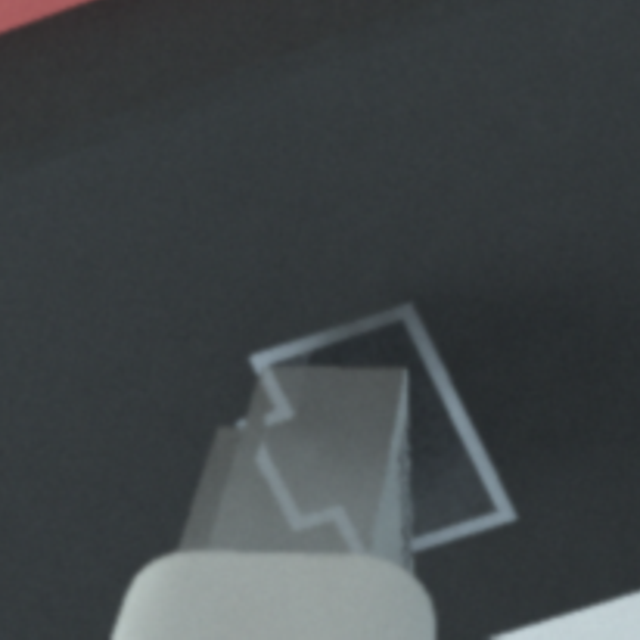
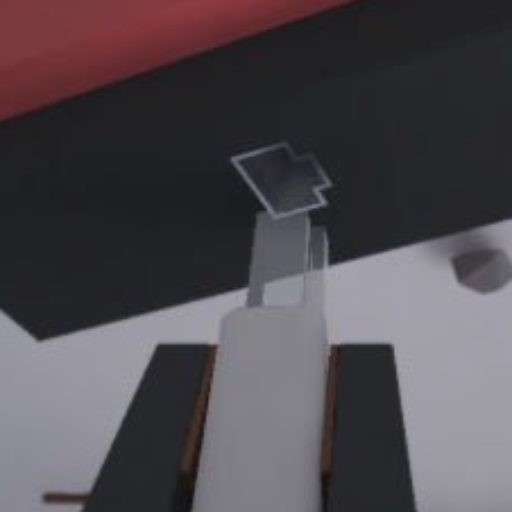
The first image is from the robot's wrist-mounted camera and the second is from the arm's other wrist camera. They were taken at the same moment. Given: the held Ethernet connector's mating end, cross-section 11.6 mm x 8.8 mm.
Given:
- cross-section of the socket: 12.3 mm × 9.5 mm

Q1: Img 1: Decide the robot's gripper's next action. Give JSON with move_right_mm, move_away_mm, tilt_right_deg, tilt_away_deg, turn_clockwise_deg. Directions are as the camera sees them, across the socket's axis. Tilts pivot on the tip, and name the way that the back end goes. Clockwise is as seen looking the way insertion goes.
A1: {"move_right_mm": 1.9, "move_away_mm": 3.2, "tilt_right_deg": 2, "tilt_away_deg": 1, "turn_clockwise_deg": -22}
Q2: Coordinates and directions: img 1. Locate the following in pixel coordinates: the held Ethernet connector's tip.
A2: [339, 471]
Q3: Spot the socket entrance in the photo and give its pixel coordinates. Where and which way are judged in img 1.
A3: [385, 438]
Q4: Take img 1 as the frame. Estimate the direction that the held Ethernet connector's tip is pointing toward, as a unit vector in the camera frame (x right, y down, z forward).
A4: [0.03, -0.33, 0.94]
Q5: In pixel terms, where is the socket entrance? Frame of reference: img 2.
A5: [280, 181]
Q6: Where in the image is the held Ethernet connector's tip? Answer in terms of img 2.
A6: [286, 238]
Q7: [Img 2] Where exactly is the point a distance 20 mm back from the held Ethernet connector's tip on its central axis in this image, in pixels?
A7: [274, 378]
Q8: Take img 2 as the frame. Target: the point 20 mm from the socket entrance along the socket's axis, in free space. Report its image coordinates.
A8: [263, 304]
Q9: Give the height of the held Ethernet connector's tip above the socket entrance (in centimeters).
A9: 0.72
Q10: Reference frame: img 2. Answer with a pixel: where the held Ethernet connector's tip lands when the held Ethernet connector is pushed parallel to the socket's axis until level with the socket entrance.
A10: [291, 198]
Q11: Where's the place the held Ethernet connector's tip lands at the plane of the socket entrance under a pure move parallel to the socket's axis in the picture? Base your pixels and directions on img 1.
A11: [356, 379]
